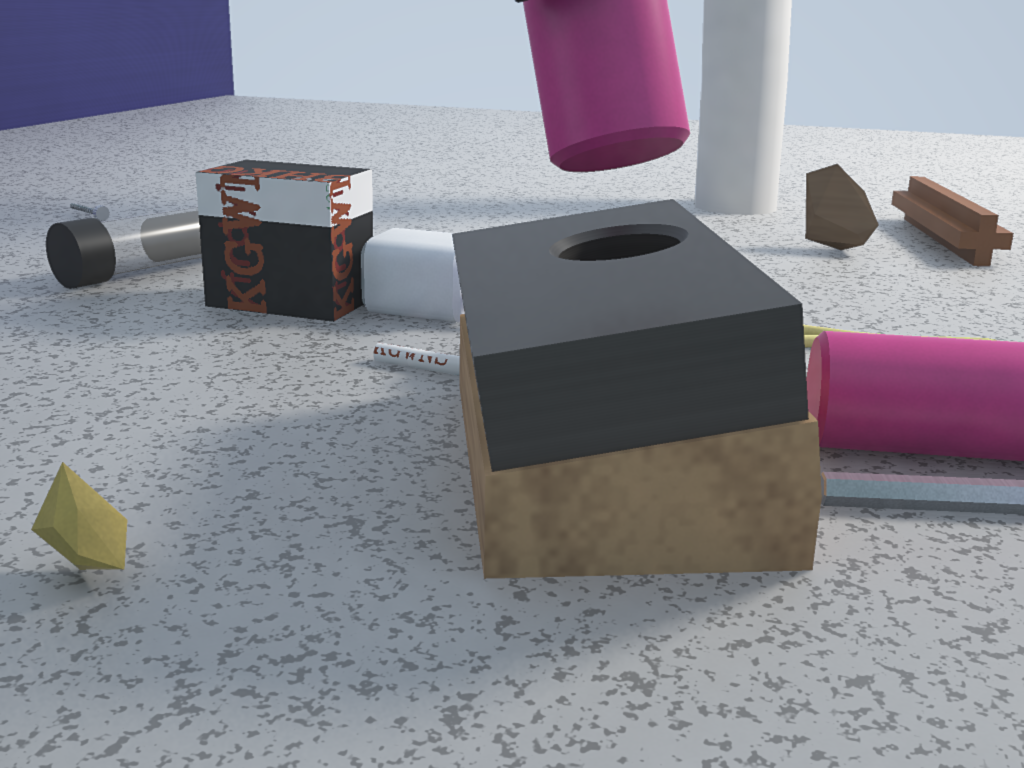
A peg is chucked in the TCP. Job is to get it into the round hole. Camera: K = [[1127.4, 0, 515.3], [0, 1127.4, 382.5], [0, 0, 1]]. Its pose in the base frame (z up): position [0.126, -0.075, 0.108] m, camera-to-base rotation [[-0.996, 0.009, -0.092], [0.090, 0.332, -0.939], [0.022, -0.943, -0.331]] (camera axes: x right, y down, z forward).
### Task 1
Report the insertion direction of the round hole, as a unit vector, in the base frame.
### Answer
[-0.16, 0.00, -0.99]
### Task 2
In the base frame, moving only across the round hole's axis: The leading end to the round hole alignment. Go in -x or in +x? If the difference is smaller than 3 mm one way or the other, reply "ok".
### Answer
ok
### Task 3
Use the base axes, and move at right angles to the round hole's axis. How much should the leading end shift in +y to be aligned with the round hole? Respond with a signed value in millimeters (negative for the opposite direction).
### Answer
-31.8
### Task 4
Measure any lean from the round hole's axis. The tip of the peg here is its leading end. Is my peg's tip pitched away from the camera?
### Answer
No.
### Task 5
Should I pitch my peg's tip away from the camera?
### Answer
Yes.
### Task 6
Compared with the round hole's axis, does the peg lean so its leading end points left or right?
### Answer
right
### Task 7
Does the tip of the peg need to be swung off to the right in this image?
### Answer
No.
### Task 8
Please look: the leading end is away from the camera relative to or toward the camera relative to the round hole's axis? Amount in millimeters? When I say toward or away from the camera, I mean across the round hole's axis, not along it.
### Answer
toward, 31.7 mm
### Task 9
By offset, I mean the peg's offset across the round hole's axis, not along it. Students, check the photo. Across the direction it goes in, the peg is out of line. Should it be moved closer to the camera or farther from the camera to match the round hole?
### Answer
Farther
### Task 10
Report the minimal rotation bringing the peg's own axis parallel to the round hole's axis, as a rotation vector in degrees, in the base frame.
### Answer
[-21, 0, 3]
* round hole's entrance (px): (618, 241)
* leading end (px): (621, 155)
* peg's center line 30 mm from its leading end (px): (596, 12)
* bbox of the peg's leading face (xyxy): [559, 137, 683, 172]
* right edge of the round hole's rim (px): (679, 234)
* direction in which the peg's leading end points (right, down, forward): [0.17, 0.99, -0.02]
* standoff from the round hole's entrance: 25.5 mm
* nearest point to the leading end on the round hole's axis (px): (606, 134)
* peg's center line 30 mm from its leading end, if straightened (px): (604, 3)
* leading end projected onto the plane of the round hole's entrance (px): (633, 275)
